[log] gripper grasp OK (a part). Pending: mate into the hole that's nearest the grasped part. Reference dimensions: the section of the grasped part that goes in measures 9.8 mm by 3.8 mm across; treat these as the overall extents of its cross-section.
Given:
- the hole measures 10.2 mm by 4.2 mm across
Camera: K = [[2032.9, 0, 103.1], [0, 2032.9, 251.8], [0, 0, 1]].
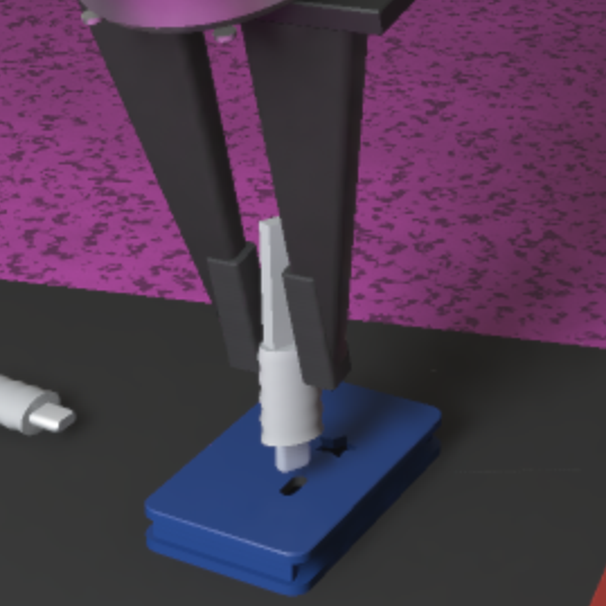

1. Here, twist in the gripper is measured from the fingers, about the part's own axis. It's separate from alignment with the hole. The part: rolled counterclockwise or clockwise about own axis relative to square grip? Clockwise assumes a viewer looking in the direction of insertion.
clockwise

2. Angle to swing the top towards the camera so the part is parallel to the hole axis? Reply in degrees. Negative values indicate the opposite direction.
3

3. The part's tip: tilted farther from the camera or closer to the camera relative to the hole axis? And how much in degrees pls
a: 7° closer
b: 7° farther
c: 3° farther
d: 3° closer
d

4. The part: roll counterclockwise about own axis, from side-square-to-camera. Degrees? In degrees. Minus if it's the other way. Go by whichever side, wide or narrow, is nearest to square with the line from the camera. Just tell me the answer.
34

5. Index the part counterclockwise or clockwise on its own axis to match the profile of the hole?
counterclockwise

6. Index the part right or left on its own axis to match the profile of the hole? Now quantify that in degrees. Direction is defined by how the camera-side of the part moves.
right, 26°

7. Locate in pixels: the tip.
(293, 465)

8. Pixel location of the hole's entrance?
(293, 485)

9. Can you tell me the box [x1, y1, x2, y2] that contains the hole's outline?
[279, 476, 307, 495]

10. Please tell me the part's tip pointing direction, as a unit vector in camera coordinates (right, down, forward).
[0.06, 0.93, 0.37]

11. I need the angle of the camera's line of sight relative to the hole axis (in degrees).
58°

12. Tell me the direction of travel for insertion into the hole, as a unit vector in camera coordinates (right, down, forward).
[0.03, 0.91, 0.42]

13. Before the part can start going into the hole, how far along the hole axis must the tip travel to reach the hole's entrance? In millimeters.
6 mm

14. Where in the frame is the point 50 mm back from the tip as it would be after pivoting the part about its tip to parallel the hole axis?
(294, 288)

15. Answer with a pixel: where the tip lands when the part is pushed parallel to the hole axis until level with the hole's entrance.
(293, 485)
